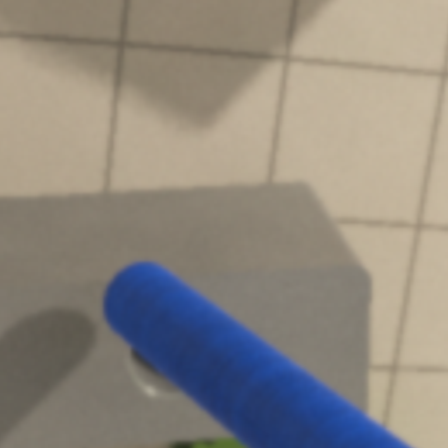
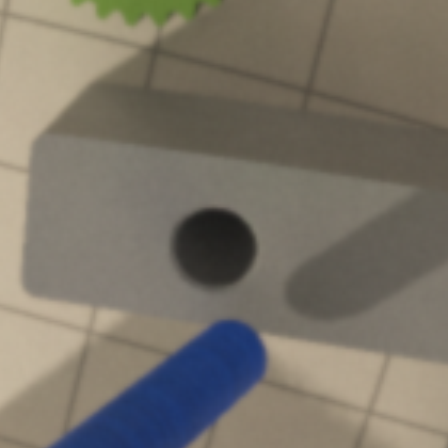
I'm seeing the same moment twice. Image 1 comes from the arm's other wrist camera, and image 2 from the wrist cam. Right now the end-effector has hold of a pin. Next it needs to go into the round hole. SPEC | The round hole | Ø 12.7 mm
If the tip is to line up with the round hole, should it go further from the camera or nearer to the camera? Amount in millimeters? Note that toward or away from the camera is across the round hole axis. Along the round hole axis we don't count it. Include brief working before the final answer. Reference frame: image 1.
Image 1: tip at (140, 300), round hole at (173, 355)
Image 2: tip at (233, 354), round hole at (215, 248)
Let g be the gap along the axis, d the offset away from image 1's camera, and s the offset to the right in image 1
s ≈ -2.8 mm
In image 1 it looks -8.4 mm out along the axis: 0.43 g + 0.91 d + 0.01 s = -8.4
In image 2 it looks 14.0 mm out along the axis: 0.33 g - 0.89 d + 0.32 s = 14.0
Solving: g = 8.9 mm, d = -13.4 mm
So: 13.4 mm further

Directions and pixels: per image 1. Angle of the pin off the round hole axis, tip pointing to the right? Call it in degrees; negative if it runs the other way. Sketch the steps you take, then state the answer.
Tip at (140, 300)
30 mm back along its center line: (241, 381)
If it were straight, that would be at (162, 397)
The difference has a component of 80.6 px to the right
At about 8.46 px/mm, that's 80.6 / 8.46 = 9.5 mm
Its rear end leans asin(9.5 / 30) = 18° that way, so its tip points to the left
So: -18

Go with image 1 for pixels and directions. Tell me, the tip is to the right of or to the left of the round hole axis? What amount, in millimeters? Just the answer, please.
2.8 mm left

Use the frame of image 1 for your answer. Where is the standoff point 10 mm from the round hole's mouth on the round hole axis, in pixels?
(181, 385)

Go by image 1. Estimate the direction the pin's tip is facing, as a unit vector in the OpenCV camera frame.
[-0.58, -0.32, 0.75]

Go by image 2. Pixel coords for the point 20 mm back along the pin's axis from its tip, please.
(174, 404)

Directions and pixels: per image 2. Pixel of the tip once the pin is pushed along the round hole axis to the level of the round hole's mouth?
(238, 332)

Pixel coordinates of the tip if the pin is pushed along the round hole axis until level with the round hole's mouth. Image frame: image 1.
(134, 276)

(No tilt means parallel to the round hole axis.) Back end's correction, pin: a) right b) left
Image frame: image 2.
a

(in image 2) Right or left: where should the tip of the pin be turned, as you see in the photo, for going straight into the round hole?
left
